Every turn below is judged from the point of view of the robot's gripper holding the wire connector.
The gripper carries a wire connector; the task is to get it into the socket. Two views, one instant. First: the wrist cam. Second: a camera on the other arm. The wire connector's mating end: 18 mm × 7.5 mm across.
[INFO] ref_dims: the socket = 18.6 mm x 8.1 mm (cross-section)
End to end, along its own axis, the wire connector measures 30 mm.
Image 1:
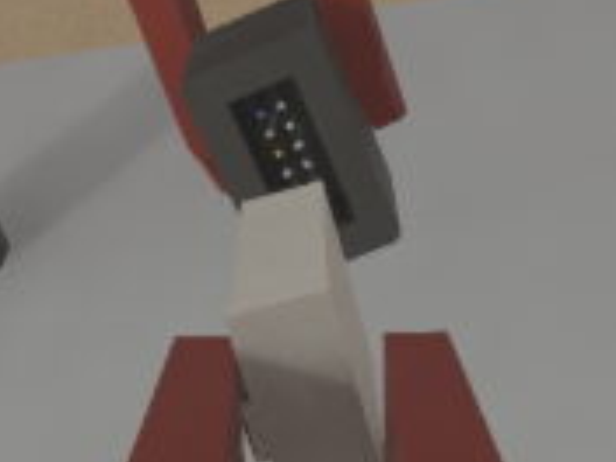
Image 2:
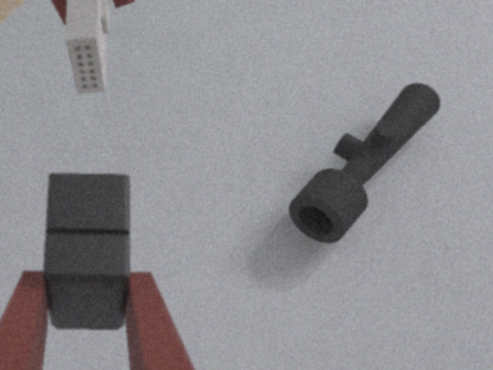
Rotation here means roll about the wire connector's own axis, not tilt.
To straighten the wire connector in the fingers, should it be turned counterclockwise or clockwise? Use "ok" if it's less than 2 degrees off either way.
clockwise
